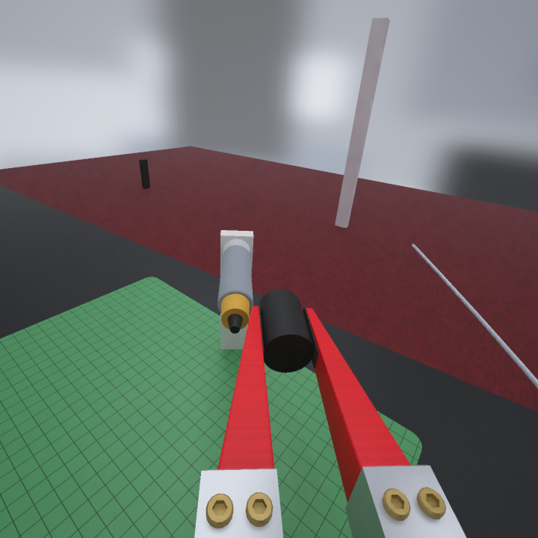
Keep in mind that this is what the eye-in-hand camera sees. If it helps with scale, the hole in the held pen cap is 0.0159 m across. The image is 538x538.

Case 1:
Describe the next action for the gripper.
Move the held pen cap 21.7 mm left and 13.0 mm away from the camera. Then guide it straight on.

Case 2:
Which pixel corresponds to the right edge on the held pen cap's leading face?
(300, 304)

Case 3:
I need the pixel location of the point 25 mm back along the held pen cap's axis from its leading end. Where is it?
(286, 344)

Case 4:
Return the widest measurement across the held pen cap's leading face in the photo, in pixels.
42 px

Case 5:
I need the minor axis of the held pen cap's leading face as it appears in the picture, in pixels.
34 px

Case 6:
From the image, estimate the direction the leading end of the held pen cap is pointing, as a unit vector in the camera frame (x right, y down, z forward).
[-0.07, -0.48, 0.88]

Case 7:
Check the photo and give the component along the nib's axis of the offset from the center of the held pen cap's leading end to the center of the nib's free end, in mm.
1.5 mm

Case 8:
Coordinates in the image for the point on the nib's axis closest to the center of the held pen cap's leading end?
(234, 332)

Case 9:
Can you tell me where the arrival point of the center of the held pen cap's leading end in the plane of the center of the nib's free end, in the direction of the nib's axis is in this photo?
(279, 304)

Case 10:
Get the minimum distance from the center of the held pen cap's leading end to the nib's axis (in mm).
25.3 mm
